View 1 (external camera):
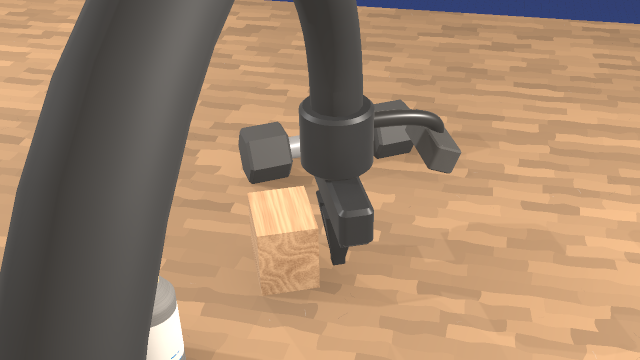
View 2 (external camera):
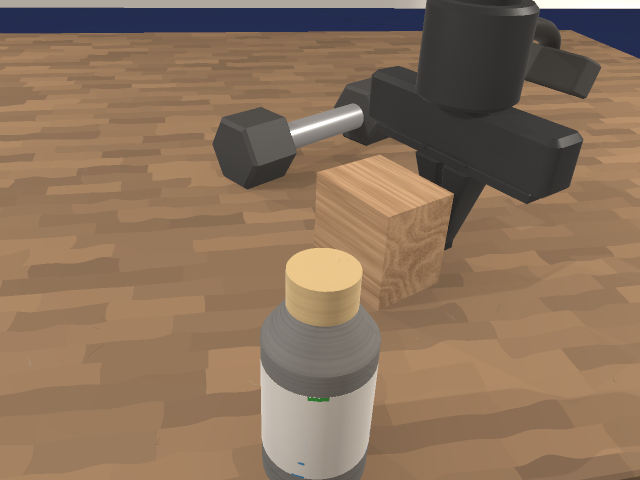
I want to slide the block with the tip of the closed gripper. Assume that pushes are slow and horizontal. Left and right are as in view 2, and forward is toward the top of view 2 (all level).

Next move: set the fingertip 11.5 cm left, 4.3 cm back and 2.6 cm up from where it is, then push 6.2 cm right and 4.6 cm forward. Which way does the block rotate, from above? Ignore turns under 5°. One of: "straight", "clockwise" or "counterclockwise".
clockwise
